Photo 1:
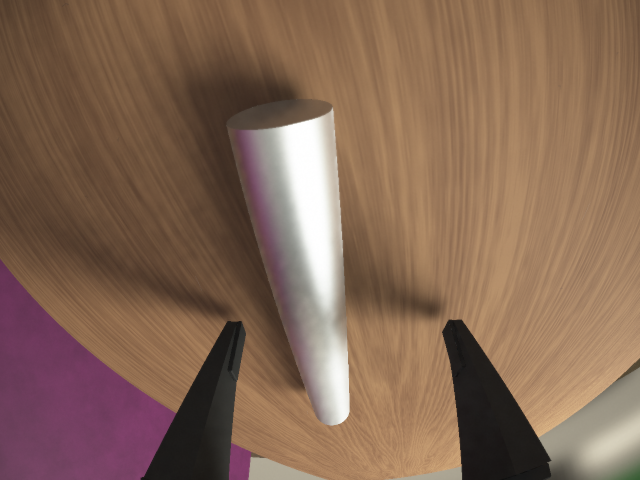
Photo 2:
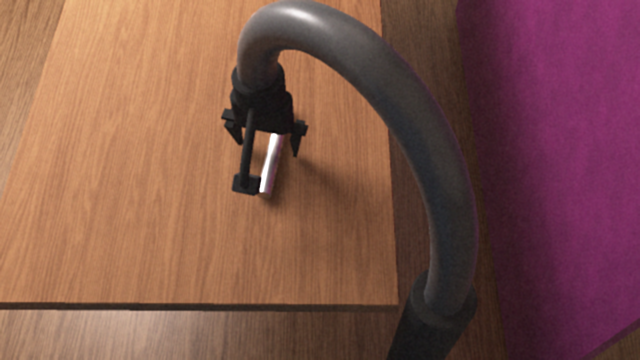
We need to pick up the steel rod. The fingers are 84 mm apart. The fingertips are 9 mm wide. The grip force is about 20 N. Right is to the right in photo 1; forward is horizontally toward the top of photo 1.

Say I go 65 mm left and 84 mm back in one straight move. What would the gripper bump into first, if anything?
The steel rod
